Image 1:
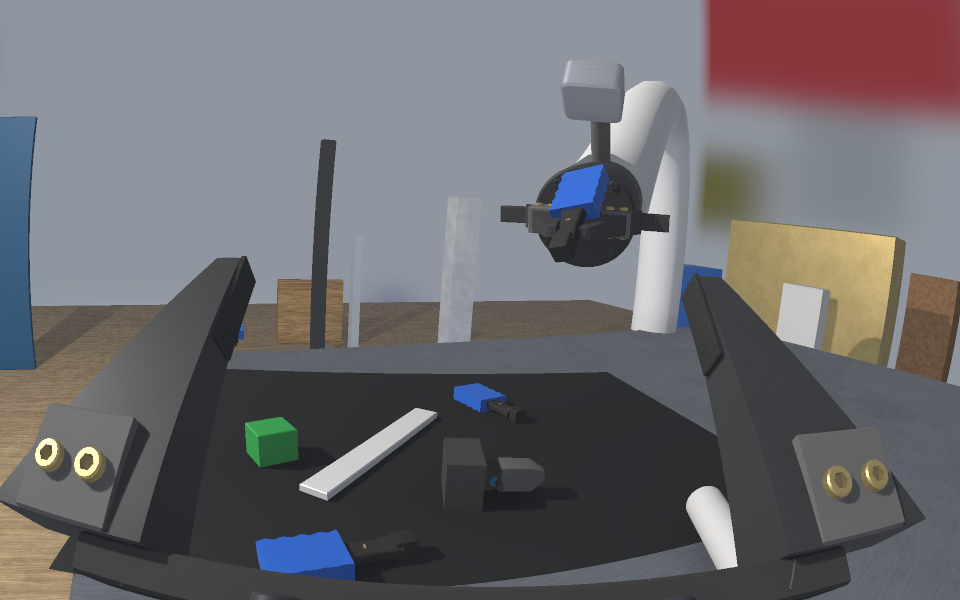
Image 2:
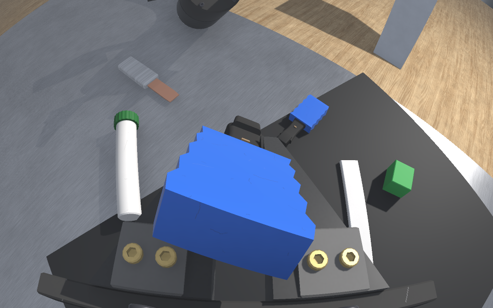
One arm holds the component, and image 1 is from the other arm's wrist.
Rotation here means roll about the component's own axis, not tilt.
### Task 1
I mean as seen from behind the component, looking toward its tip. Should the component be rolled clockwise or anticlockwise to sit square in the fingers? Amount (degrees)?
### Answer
anticlockwise, 19°

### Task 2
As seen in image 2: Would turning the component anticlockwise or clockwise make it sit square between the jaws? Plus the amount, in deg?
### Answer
anticlockwise, 19°

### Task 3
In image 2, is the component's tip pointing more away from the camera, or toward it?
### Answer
away

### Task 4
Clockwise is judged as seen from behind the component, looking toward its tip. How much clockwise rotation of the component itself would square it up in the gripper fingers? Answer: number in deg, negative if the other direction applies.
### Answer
-19
